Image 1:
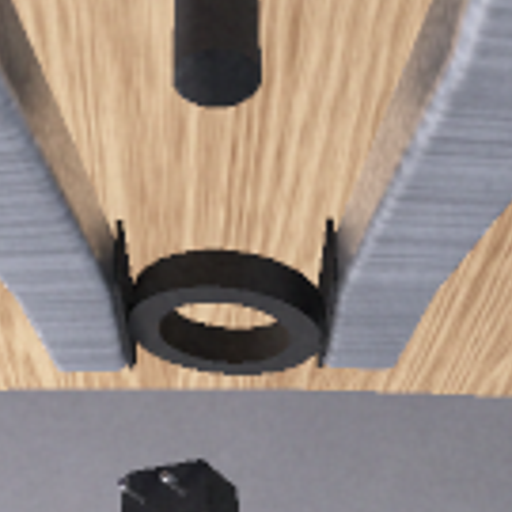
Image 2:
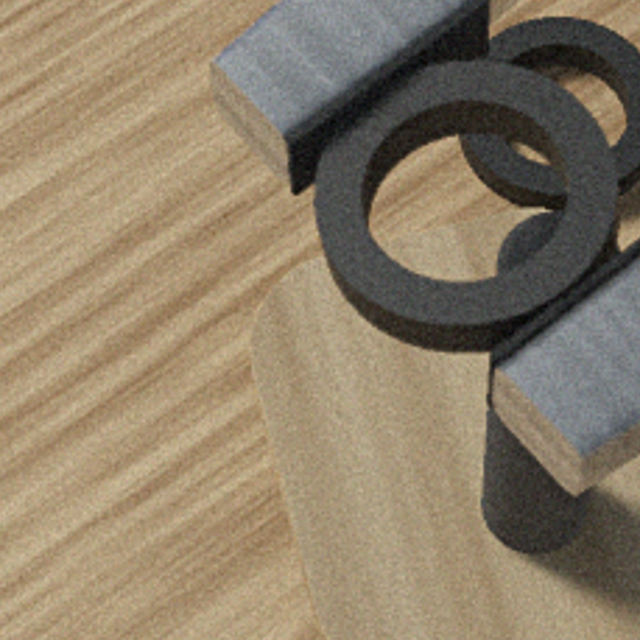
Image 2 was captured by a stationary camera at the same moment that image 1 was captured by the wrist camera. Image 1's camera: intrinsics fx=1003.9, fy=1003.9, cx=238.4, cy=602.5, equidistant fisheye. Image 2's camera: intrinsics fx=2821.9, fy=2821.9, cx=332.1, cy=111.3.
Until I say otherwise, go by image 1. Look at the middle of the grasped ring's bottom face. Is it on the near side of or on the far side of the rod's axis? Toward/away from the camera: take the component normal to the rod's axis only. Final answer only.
Far side
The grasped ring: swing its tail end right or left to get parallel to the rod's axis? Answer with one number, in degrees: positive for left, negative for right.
-6
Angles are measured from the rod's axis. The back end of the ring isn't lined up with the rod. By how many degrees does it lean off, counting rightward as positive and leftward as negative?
-6°
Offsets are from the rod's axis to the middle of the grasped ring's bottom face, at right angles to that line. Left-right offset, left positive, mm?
-1.2 mm
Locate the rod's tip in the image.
x=216, y=84
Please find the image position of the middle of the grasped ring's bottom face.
x=227, y=297
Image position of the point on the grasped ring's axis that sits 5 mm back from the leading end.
x=224, y=332
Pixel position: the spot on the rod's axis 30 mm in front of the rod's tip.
x=217, y=274
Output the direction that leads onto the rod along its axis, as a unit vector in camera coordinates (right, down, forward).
[-0.01, -0.97, 0.25]
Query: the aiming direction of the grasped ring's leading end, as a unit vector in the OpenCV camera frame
[0.09, -0.98, 0.20]
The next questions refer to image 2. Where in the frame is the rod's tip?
x=560, y=262
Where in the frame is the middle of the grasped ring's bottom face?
x=470, y=221
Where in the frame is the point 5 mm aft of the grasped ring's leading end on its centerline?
x=464, y=190
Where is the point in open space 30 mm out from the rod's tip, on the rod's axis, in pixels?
x=579, y=98
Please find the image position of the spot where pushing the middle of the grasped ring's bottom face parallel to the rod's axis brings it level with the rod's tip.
x=464, y=352
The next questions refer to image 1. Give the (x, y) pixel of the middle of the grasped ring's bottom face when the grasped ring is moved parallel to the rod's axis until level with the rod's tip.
x=226, y=144
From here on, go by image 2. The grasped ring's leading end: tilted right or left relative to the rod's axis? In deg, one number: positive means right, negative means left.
6
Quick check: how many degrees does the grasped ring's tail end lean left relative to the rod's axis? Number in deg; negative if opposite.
6
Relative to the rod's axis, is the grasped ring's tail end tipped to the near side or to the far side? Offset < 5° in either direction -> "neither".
neither
